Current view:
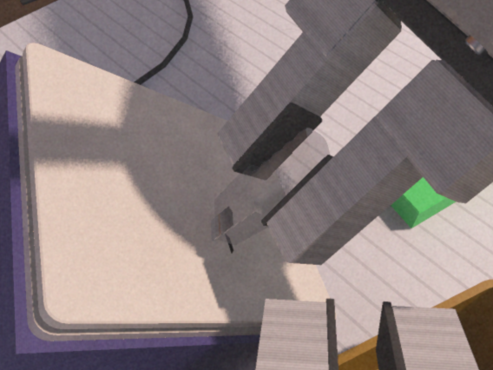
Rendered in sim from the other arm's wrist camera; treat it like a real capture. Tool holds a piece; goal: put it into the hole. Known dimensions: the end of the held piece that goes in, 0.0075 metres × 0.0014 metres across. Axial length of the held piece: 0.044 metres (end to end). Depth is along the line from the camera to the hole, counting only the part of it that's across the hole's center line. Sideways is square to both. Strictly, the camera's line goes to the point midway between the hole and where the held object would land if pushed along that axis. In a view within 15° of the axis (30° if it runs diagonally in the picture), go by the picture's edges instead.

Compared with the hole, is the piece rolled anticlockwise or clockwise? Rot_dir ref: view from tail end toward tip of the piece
Clockwise

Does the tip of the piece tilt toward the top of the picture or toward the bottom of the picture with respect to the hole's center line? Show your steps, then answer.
Tip at (213, 231)
30 mm back along its center line: (280, 178)
If it were straight, that would be at (279, 170)
The difference has a component of 6.9 px toward the bottom of the picture
At about 3.74 px/mm, that's 6.9 / 3.74 = 1.8 mm
Its tail end leans asin(1.8 / 30) = 3° that way, so its tip points toward the top of the picture
Answer: Up

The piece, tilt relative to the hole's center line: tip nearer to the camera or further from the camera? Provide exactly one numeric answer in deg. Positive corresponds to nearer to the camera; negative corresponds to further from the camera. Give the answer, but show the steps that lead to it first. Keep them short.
If it were straight, the piece would be seen about 53° from end-on
It's seen about 48° from end-on
Its tail end leans 53 - 48 = 5° nearer to the camera, so its tip points further from the camera
Answer: -5

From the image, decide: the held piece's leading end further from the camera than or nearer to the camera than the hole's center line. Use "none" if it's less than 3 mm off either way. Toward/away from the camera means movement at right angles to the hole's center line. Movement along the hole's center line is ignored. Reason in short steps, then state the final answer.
Tip at (213, 231), hole at (229, 243)
Gap along the axis ≈ 4.7 mm
Pushed straight in, it lands at (203, 240)
Its miss has a component of 17.0 px nearer to the camera
Scale that way ≈ 1.96 px/mm
Offset = 17.0 / 1.96 = 8.7 mm
Answer: Nearer

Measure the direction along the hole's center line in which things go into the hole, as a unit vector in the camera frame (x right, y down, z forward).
[-0.66, 0.59, 0.47]

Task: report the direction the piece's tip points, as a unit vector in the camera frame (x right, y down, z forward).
[-0.67, 0.51, 0.54]

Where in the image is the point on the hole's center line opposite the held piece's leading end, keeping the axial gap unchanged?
(239, 235)
